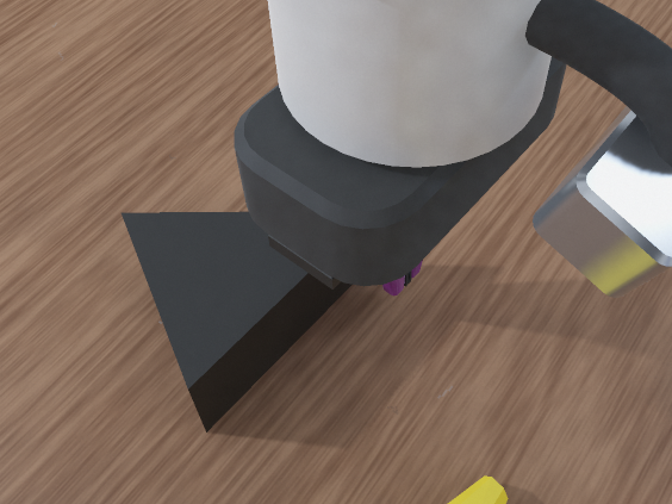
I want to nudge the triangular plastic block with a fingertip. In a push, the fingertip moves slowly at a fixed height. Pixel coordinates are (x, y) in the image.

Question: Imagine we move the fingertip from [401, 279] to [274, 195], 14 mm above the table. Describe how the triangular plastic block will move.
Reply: It slides, and turns counterclockwise by about 50° (seen from above).

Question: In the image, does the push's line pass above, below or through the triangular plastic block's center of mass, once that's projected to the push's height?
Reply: Above it

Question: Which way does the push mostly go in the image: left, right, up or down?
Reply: left
